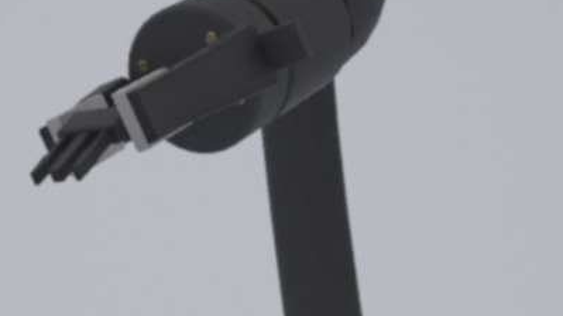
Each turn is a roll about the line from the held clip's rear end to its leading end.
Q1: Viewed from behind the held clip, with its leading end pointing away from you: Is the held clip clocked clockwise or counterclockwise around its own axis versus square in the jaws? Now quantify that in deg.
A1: 12 degrees counterclockwise
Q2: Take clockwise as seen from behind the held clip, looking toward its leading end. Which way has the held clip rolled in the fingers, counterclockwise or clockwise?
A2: counterclockwise
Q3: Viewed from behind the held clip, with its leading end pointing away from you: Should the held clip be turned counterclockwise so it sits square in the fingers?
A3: no
